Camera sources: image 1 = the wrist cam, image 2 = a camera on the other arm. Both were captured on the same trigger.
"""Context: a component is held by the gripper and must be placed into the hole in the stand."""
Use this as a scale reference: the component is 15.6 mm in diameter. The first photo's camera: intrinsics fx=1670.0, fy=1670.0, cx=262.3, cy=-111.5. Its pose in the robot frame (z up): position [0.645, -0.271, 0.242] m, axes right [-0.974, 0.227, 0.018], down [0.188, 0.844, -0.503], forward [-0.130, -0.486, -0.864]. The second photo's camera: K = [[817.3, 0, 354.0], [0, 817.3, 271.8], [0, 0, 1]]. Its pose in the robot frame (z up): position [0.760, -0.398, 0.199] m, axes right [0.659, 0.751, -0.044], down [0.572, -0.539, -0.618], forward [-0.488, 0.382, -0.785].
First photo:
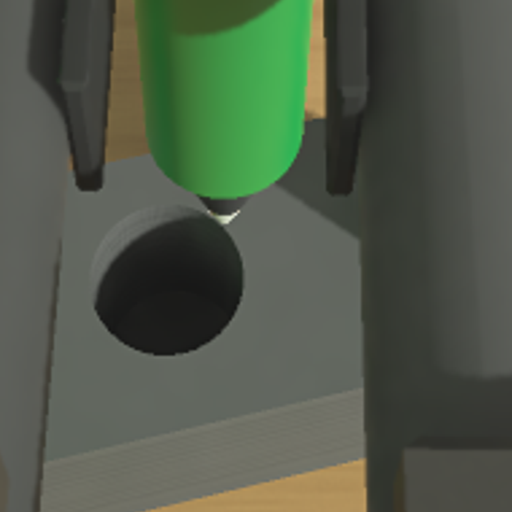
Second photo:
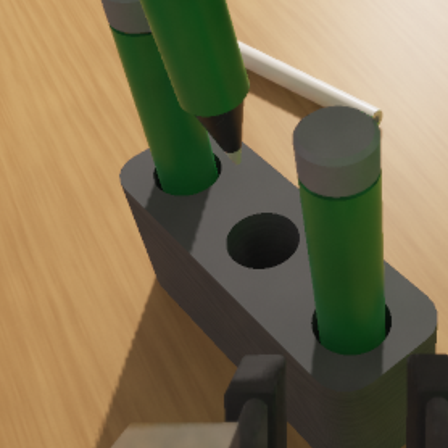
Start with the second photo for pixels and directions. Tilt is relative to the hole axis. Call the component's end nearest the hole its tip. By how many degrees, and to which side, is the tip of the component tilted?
4° to the right
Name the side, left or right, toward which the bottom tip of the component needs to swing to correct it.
left
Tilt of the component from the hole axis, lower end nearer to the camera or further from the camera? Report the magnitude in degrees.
Further, 1 deg
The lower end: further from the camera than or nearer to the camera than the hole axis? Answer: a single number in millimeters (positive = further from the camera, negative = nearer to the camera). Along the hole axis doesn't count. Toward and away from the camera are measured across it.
+7
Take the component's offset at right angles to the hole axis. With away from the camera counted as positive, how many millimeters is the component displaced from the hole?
7 mm
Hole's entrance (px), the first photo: [167, 278]
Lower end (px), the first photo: [224, 216]
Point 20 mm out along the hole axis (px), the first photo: [161, 223]
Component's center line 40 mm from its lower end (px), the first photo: [223, 35]
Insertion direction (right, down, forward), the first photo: [-0.02, 0.50, 0.86]
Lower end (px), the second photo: [237, 162]
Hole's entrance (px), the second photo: [262, 240]
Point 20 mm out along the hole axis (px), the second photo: [251, 184]
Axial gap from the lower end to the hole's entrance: 21 mm
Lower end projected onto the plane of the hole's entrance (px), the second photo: [250, 222]
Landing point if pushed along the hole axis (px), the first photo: [224, 275]
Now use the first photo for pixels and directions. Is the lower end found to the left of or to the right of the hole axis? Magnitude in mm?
Right, 7 mm
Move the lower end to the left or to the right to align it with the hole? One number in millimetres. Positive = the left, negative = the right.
+7
